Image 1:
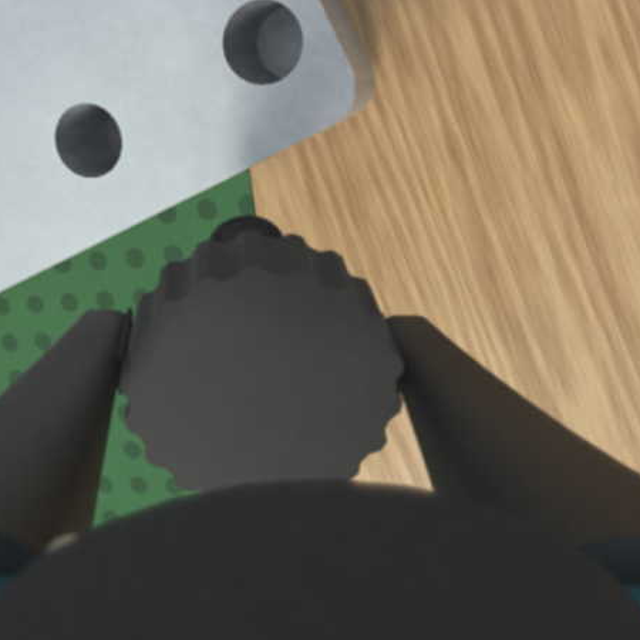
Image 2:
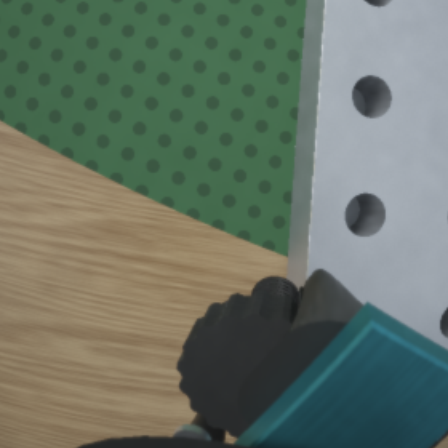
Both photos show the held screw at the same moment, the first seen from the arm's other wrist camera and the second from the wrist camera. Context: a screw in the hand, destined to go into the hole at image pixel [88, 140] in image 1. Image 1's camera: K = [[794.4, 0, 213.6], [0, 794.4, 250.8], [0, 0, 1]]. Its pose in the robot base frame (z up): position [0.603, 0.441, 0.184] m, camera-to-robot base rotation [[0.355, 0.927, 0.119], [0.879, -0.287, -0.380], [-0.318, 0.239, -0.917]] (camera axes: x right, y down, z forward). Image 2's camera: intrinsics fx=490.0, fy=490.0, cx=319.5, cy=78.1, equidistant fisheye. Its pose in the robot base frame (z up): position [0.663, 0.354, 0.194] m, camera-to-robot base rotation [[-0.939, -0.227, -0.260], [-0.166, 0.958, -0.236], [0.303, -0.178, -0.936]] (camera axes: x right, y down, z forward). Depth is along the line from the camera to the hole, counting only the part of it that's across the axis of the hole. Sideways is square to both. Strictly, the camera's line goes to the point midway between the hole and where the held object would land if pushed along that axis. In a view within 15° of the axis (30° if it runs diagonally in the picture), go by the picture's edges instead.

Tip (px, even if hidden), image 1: (247, 251)
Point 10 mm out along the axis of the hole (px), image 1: (65, 146)
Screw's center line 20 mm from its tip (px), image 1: (251, 298)
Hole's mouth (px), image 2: (365, 215)
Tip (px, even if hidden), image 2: (275, 296)
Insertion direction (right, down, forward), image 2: [-0.30, 0.18, 0.94]
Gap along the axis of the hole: 14.0 mm
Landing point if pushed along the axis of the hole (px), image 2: (266, 287)
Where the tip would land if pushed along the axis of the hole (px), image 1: (266, 235)

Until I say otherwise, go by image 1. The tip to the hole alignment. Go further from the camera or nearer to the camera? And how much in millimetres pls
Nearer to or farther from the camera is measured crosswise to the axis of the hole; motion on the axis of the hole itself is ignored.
28.5 mm further

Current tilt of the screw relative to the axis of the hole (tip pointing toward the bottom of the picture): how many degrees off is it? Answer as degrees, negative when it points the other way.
-16.0

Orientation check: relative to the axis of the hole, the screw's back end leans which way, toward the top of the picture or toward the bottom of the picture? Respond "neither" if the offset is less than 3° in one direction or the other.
Down

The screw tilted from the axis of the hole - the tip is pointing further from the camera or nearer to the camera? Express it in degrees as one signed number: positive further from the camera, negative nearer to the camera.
13.1
